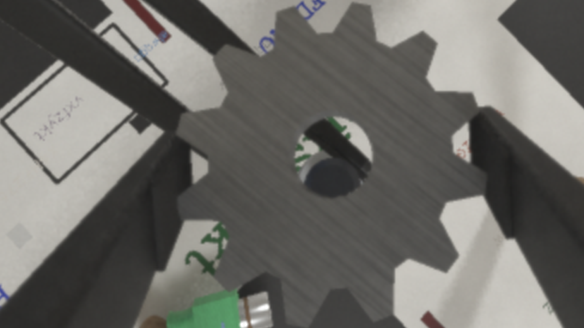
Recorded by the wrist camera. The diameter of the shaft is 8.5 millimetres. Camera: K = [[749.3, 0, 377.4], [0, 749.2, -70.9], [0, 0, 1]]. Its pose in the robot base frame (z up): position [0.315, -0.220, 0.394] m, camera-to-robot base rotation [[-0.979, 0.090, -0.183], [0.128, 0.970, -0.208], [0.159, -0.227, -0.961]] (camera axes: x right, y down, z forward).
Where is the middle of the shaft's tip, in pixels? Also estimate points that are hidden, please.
(332, 187)

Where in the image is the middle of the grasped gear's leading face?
(333, 156)

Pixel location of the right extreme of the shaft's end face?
(354, 187)

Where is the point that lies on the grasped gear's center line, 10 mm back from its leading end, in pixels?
(331, 154)

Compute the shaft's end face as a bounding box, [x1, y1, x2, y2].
[310, 165, 354, 211]

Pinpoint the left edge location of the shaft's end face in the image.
(310, 188)

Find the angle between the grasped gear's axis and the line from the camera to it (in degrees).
2

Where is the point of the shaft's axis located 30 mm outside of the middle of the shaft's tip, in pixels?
(332, 188)

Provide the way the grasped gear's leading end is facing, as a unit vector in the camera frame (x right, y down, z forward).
[-0.03, 0.32, 0.95]

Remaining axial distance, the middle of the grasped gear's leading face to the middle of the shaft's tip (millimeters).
Unclear when looking along the axis: probably 0 to 6 mm. A look from the side would settle it.

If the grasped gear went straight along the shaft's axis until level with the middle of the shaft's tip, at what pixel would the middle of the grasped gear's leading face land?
(333, 157)

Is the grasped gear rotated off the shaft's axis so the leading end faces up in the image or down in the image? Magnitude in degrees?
0 degrees

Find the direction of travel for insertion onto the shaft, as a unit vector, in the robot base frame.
[-0.09, 0.11, -0.99]

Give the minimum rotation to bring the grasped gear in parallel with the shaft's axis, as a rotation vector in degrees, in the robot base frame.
[0, -2, 0]

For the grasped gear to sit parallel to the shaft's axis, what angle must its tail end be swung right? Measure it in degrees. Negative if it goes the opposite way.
2

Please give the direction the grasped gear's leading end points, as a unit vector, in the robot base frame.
[-0.11, 0.11, -0.99]

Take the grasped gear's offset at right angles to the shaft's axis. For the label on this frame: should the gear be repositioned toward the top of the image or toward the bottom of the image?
Bottom

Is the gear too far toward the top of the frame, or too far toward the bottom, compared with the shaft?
Too far toward the top

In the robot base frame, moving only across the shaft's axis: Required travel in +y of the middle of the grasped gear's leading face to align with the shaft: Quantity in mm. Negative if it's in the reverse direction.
4
